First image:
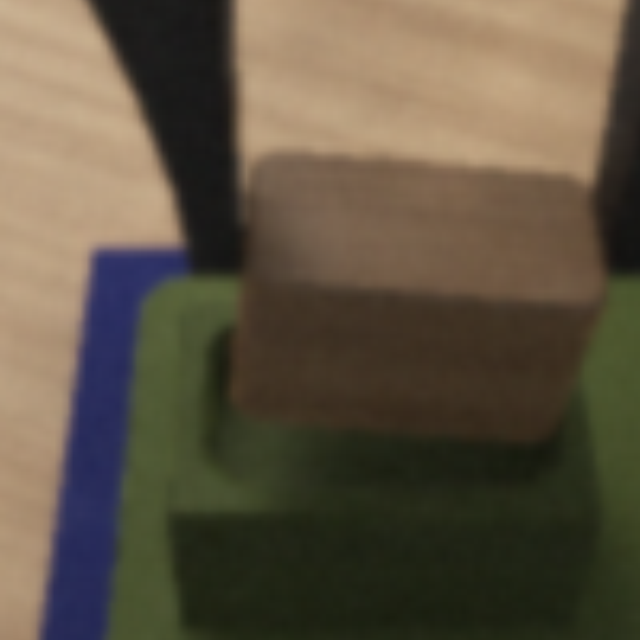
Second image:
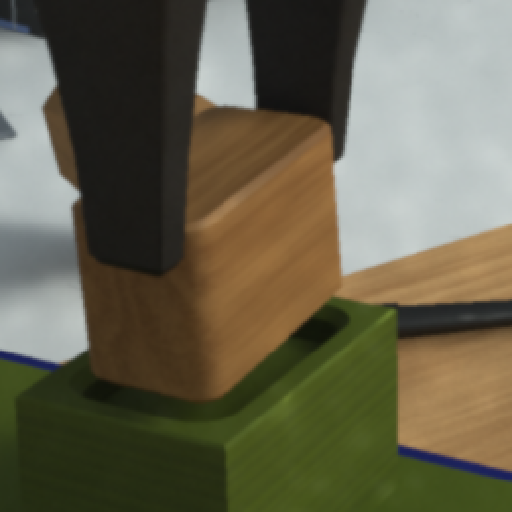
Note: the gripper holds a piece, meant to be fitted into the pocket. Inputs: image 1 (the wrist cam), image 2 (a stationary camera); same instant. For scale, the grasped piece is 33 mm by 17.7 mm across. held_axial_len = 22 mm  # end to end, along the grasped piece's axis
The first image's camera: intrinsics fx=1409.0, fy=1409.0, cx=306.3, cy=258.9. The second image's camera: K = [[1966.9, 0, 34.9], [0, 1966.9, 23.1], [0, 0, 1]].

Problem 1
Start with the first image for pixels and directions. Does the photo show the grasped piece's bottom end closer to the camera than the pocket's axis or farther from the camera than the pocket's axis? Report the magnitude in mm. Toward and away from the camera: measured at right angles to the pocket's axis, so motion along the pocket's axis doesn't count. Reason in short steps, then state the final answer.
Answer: The first image: bottom at (393, 364), pocket at (380, 398)
The second image: bottom at (220, 329), pocket at (213, 349)
Let g be the gap along the axis, d the offset away from the first image's camera, and s the offset to the right in the first image
s ≈ 1.2 mm
In the first image it looks 3.6 mm out along the axis: 0.59 g + 0.81 d - 0.01 s = 3.6
In the second image it looks 2.3 mm out along the axis: 0.91 g - 0.24 d - 0.33 s = 2.3
Solving: g = 3.5 mm, d = 1.9 mm
=> Farther, 1.9 mm
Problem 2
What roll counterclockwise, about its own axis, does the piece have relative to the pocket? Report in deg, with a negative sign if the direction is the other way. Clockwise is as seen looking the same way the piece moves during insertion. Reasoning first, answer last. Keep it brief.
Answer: Across its bottom, its midline runs from (241, 353) to (544, 376)
Matched to the pocket, that would run from (241, 355) to (544, 373)
So it's rolled about 1° clockwise
=> -1
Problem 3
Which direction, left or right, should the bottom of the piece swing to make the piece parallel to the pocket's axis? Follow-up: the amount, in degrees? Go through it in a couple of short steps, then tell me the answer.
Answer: Bottom at (393, 364)
20 mm back along its center line: (424, 235)
If it were straight, that would be at (403, 232)
The difference has a component of 20.6 px right
At about 10.88 px/mm, that's 20.6 / 10.88 = 1.9 mm
Its back end leans asin(1.9 / 20) = 5° that way, so its bottom points left
=> Right, 5 deg
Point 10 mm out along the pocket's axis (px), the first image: (384, 338)
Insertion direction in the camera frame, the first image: [0.00, 0.66, 0.75]
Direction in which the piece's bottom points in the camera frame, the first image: [-0.09, 0.65, 0.75]
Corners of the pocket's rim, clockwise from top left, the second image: (68, 387), (215, 287), (348, 313), (210, 422)
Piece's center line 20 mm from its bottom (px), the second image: (205, 173)
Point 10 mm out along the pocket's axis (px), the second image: (210, 270)
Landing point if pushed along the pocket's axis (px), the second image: (221, 356)
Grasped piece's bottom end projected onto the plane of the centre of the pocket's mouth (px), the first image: (392, 384)
